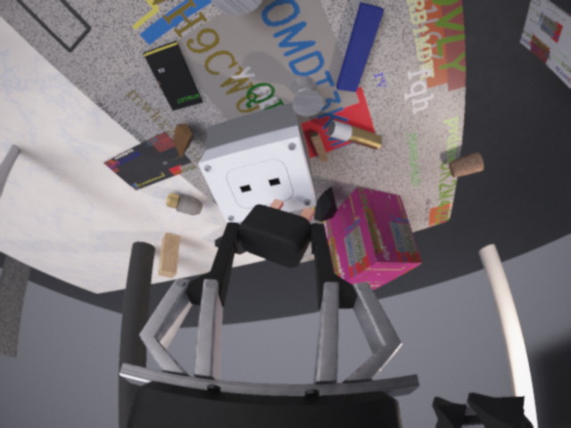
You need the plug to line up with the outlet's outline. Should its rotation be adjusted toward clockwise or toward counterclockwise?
It should be adjusted toward counterclockwise.
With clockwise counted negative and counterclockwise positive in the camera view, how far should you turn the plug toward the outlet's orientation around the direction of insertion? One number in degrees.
+15°
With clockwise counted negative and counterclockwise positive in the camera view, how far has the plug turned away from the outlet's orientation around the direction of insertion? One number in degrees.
-15°
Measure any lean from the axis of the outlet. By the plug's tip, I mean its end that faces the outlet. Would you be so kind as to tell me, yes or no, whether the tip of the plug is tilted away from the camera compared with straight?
No
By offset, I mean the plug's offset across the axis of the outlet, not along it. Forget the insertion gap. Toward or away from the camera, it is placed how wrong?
Too far away from the camera
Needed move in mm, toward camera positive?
1.4 mm
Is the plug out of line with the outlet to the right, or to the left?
right
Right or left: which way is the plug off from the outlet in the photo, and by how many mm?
Right, 25.1 mm
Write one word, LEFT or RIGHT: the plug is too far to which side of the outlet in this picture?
RIGHT
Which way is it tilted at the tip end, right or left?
right
